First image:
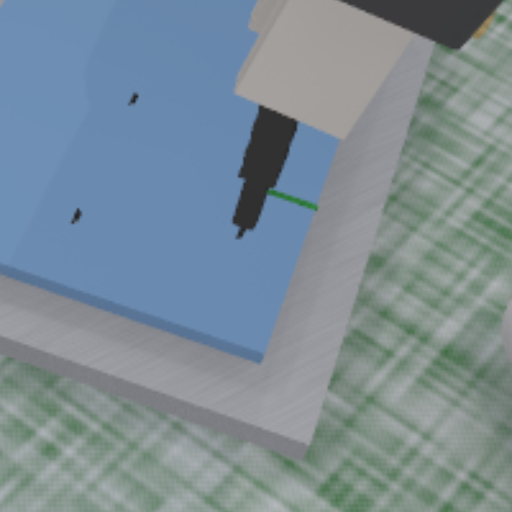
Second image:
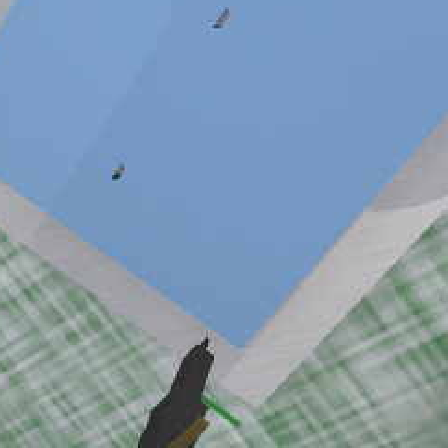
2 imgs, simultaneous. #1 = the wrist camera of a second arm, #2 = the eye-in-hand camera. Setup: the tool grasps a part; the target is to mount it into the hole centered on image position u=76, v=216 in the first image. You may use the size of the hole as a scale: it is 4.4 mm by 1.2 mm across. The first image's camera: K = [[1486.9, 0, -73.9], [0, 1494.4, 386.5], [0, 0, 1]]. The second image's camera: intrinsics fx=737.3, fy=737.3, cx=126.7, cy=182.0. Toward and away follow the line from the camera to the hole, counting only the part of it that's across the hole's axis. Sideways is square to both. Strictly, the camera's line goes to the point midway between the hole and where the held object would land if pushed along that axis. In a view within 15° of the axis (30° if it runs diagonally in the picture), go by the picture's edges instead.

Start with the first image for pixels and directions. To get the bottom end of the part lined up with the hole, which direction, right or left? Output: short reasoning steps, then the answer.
Tip at (241, 231), hole at (76, 216)
Gap along the axis ≈ 19.8 mm
Pushed straight in, it lands at (218, 304)
Its miss has a component of 158.8 px right
Scale that way ≈ 5.28 px/mm
Offset = 158.8 / 5.28 = 30.1 mm
Final answer: left
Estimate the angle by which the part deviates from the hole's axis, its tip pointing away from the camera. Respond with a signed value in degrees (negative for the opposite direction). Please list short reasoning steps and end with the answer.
If it were straight, the part would be seen about 45° from end-on
It's seen about 39° from end-on
Its back end leans 45 - 39 = 6° towards the camera, so its tip points away from the camera
Final answer: 6
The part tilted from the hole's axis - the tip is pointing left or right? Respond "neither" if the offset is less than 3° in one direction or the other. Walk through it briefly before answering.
Tip at (241, 231)
20 mm back along its center line: (265, 157)
If it were straight, that would be at (268, 149)
The difference has a component of 1.5 px left
At about 6.14 px/mm, that's 1.5 / 6.14 = 0.2 mm
Its back end leans asin(0.2 / 20) = 1° that way, so its tip points right
Final answer: neither
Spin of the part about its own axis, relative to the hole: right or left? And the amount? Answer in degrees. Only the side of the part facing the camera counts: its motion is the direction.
left, 1°
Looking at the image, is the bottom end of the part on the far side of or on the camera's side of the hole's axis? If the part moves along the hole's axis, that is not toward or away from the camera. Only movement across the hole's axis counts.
camera's side
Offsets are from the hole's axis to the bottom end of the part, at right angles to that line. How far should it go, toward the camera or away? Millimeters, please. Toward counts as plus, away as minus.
-13.4 mm
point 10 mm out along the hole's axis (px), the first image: (83, 180)
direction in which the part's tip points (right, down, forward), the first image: [-0.02, 0.53, 0.85]
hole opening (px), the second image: (119, 172)
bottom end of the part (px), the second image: (203, 344)
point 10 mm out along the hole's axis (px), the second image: (105, 188)
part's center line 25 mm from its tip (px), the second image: (168, 439)
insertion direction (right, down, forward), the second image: [0.26, -0.32, 0.91]
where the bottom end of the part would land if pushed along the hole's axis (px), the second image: (218, 294)
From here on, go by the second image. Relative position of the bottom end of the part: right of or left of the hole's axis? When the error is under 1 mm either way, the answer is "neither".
right
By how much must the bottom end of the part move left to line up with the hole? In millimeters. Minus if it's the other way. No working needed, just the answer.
29.8
